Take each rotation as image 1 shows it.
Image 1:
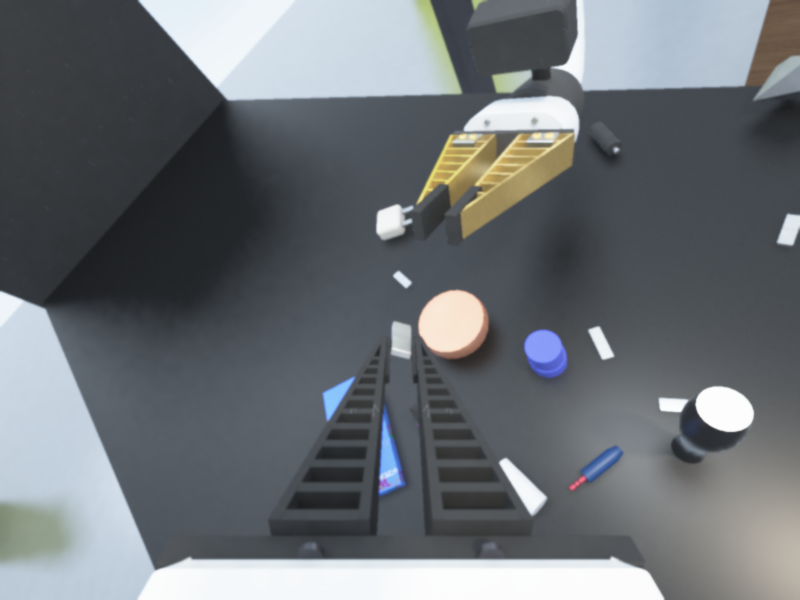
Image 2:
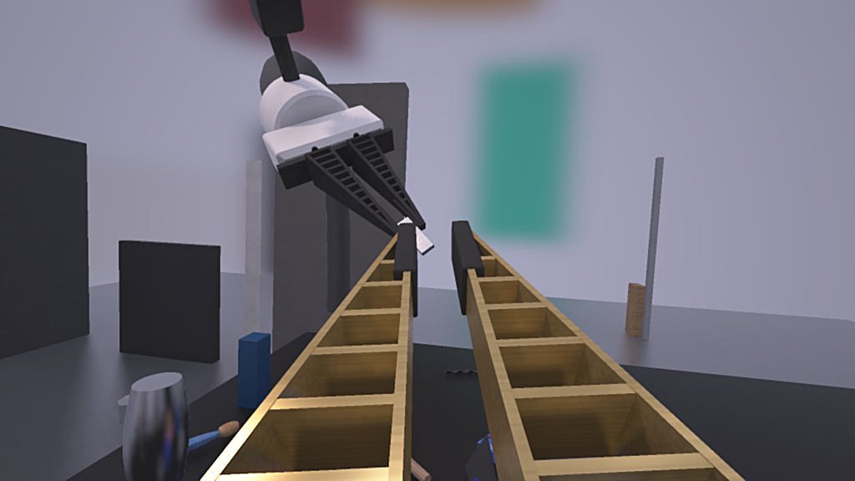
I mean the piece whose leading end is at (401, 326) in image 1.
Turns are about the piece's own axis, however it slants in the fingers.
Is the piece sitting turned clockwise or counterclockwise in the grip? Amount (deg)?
clockwise, 15°
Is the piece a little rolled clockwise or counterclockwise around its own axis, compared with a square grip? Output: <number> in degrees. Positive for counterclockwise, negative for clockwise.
-15
